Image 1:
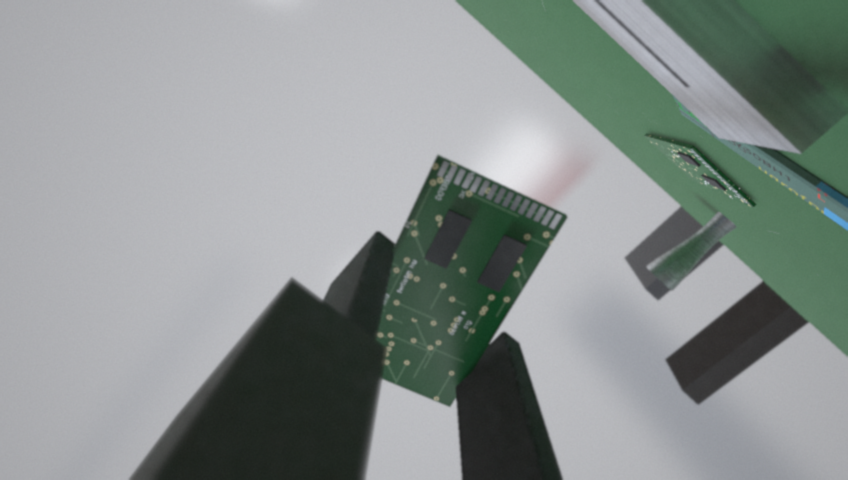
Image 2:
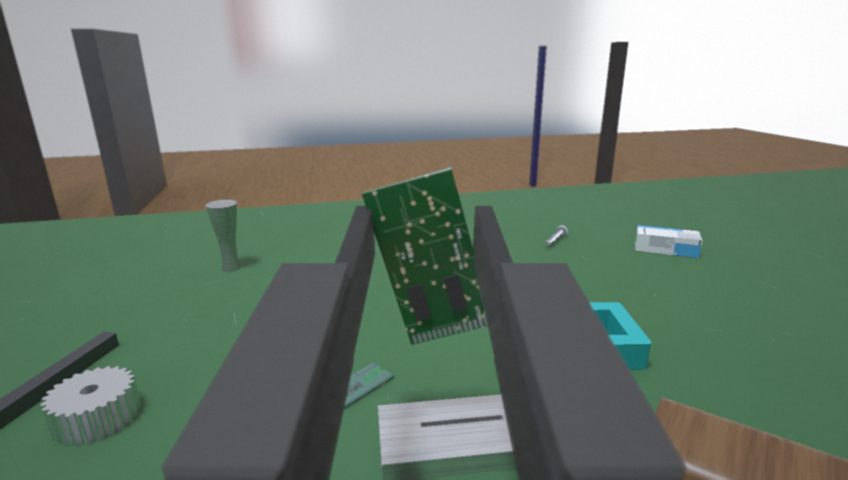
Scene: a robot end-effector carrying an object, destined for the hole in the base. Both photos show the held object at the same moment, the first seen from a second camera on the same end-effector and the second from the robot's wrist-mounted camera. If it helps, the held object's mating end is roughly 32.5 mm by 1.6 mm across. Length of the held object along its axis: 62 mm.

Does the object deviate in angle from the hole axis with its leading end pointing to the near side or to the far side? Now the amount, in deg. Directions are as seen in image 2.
2° to the near side
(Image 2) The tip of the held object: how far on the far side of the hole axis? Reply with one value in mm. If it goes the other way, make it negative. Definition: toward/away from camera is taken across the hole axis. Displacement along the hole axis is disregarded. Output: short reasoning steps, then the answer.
Image 2: leading end at [452, 334], hole at [462, 420]
Image 1: leading end at [503, 185], hole at [625, 27]
Let g be the gap along the axis, d the offset away from image 2's camera, and s the offset to the right in image 2
s ≈ -4.6 mm
In image 2 it looks 30.9 mm out along the axis: 0.76 g + 0.65 d + 0.01 s = 30.9
In image 1 it looks 38.2 mm out along the axis: 0.98 g + 0.21 d - 0.06 s = 38.2
Solving: g = 38.0 mm, d = 3.2 mm
So: +3.2
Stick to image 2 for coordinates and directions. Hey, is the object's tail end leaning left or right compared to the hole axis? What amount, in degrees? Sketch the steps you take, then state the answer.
Leading end at [452, 334]
50 mm back along its center line: [415, 212]
If it were straight, that would be at [454, 208]
The difference has a component of 38.6 px left
At about 2.85 px/mm, that's 38.6 / 2.85 = 13.5 mm
Its tail end leans asin(13.5 / 50) = 16° that way, so its leading end points right
So: 16° left
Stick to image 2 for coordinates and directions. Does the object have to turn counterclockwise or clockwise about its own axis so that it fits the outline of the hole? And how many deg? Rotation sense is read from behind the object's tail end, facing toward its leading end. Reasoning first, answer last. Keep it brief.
Across its leading end, its midline runs from [411, 344] to [493, 323]
Matched to the hole, that would run from [411, 347] to [492, 321]
So it's rolled about 7° clockwise
So: 7° counterclockwise
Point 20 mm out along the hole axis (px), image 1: [550, 109]
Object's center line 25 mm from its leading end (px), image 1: [454, 275]
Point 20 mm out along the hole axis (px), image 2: [463, 379]
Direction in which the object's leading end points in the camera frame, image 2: [0.27, 0.92, 0.29]
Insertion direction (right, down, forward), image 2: [0.01, 0.94, 0.35]
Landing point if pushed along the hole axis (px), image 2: [450, 415]
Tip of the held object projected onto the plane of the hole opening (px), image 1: [635, 43]
